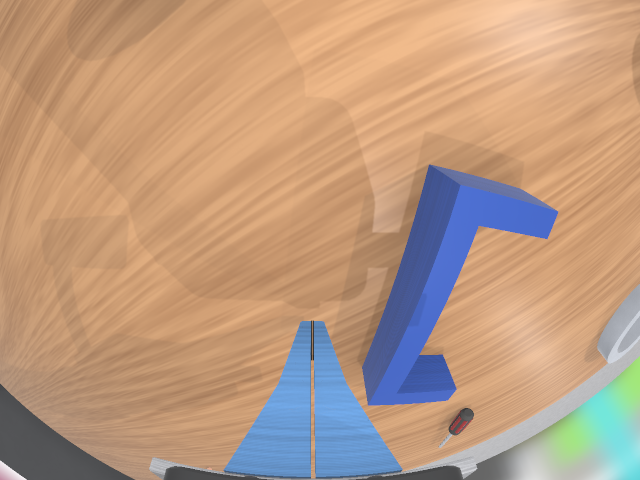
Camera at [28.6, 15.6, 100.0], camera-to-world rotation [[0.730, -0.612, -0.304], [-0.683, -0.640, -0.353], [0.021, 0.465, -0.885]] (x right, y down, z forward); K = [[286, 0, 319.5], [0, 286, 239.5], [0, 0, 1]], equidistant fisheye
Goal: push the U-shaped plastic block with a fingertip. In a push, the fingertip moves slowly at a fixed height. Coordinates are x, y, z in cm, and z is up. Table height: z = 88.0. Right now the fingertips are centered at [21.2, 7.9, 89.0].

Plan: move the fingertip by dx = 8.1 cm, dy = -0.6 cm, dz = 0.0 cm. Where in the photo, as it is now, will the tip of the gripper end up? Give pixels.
[446, 236]

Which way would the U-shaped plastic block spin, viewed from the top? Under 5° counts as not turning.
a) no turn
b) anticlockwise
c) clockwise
c

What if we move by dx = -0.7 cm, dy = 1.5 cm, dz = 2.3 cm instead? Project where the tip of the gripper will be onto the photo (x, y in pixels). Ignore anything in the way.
[278, 348]

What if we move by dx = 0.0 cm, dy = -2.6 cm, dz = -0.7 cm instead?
[342, 337]

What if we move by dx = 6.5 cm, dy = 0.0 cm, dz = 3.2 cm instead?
[437, 292]

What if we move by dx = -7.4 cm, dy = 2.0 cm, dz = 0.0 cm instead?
[207, 359]
